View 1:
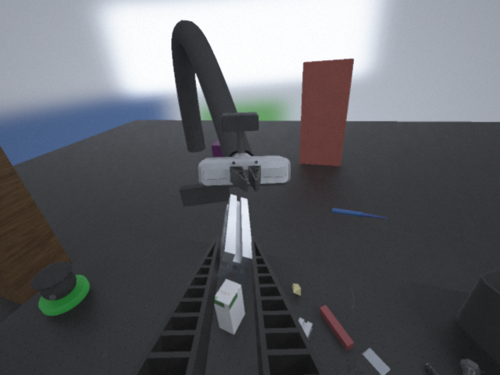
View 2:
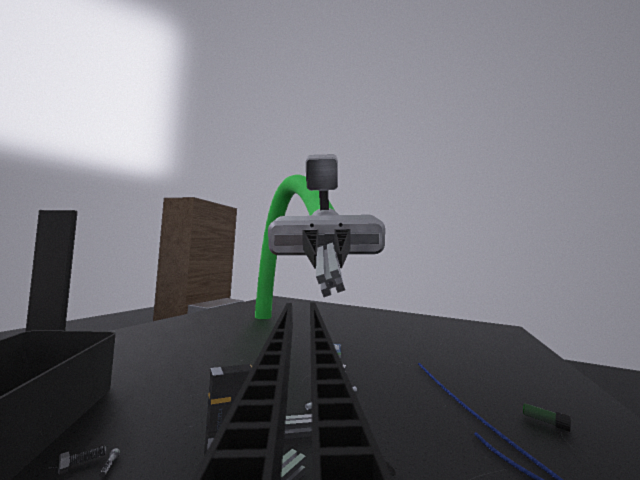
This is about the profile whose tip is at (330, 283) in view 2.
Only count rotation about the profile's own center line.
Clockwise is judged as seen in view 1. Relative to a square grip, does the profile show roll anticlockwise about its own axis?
No
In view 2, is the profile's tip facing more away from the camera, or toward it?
Toward
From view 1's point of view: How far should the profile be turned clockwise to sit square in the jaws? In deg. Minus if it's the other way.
-19
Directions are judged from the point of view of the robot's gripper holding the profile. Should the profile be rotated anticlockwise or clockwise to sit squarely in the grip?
Anticlockwise
